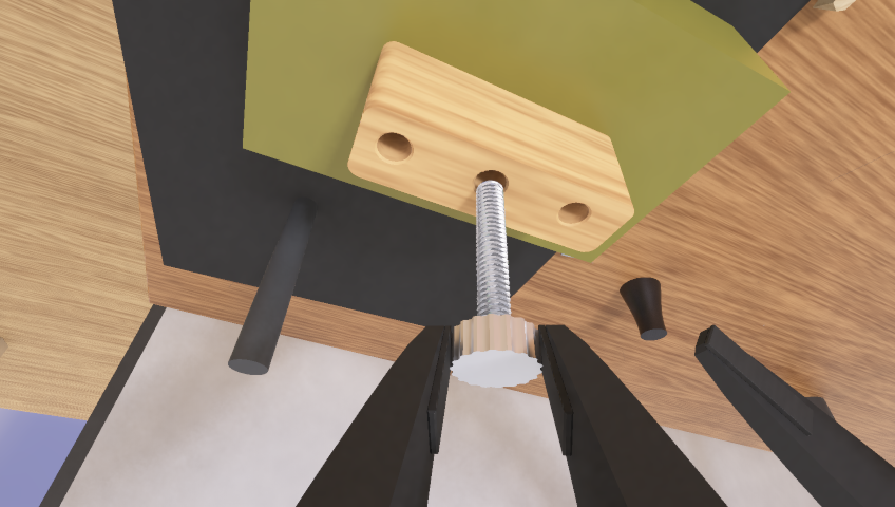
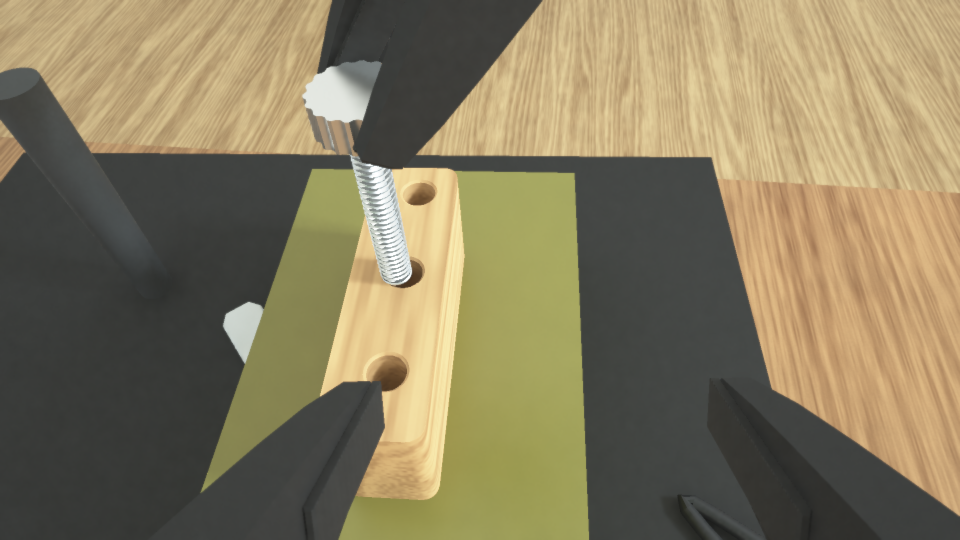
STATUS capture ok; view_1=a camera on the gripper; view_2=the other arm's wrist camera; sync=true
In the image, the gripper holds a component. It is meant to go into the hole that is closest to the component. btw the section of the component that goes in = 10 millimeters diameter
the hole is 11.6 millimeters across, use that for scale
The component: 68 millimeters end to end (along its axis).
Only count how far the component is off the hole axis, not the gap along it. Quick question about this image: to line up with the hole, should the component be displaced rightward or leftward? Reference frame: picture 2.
It should be displaced rightward.
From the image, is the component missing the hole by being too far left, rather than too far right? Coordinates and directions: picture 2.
Yes
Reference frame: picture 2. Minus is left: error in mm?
-2 mm
